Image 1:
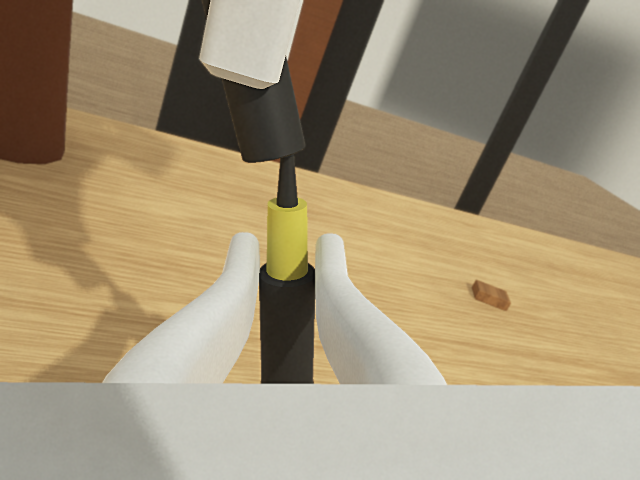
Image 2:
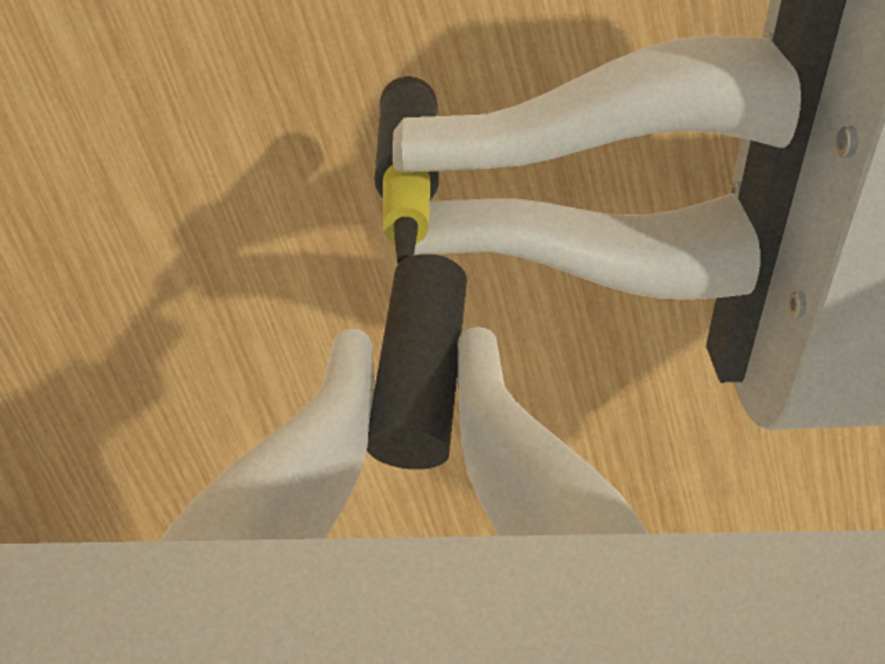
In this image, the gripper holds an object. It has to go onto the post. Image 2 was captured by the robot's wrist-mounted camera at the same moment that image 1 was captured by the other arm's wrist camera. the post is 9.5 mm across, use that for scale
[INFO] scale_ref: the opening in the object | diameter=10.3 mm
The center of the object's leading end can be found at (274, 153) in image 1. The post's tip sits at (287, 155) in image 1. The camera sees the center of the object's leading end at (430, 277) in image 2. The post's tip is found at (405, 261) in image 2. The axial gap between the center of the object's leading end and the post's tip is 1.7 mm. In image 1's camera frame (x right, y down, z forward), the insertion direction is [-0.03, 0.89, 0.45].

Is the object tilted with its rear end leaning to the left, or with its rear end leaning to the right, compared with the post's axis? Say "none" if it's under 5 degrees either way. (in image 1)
left

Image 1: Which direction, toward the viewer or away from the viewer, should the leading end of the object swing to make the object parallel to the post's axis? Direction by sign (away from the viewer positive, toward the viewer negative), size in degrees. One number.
8.1

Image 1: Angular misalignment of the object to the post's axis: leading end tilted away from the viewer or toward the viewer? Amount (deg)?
toward, 8.1 degrees

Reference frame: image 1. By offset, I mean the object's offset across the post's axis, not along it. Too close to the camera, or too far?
Too close.

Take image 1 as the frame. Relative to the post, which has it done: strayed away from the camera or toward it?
toward
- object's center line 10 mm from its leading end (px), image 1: (262, 103)
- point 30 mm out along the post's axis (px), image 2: (402, 380)
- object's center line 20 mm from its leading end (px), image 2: (417, 371)
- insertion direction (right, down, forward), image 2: [-0.02, -0.65, 0.76]
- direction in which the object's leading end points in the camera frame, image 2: [0.10, -0.81, 0.58]
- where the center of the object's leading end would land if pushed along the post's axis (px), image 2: (430, 271)
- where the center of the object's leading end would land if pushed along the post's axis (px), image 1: (274, 162)

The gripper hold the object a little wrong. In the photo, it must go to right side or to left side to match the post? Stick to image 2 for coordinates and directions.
Left side

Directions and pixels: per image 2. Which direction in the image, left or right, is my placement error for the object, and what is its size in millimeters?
Right, 4.5 mm

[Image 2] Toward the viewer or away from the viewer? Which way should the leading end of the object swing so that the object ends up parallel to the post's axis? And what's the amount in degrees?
away, 13.6 degrees

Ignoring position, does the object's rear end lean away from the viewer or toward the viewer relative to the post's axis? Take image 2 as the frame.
away
